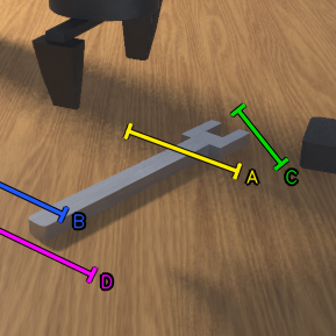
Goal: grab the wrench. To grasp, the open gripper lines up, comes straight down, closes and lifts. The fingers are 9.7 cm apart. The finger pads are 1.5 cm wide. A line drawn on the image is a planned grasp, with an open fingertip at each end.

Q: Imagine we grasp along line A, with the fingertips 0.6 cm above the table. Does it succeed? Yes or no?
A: Yes
